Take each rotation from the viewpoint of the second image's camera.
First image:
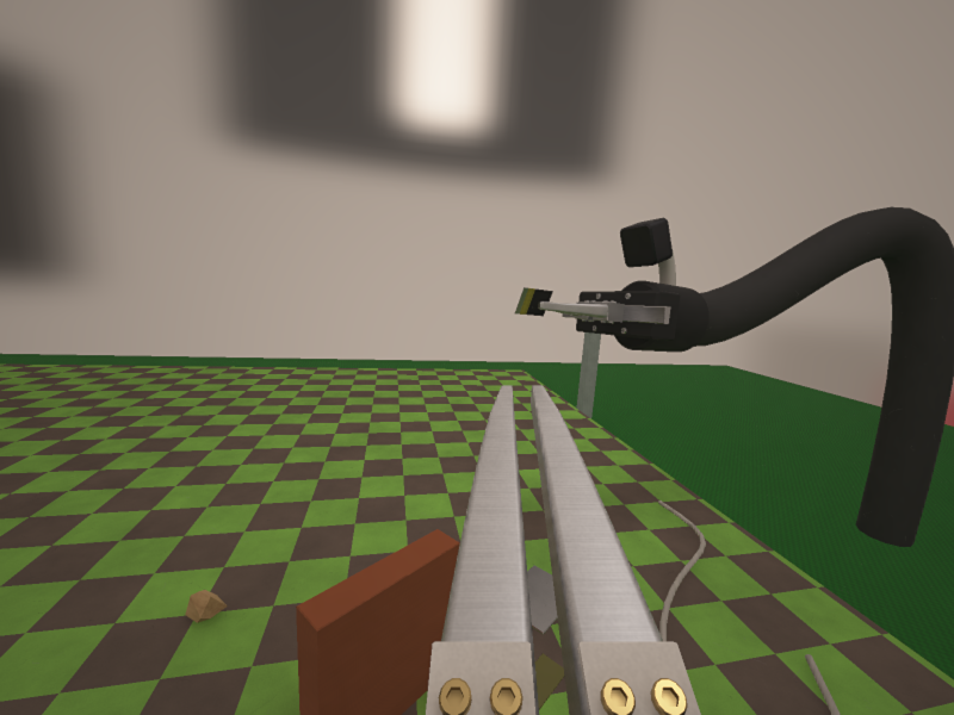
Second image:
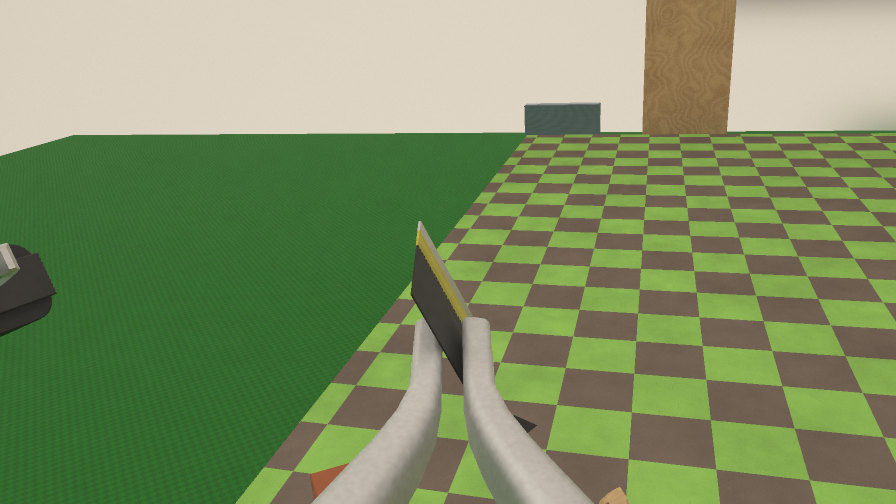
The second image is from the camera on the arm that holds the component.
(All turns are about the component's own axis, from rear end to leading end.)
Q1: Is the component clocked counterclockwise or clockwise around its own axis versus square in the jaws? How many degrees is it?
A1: 26.1° counterclockwise
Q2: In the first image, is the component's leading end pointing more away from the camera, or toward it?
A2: toward
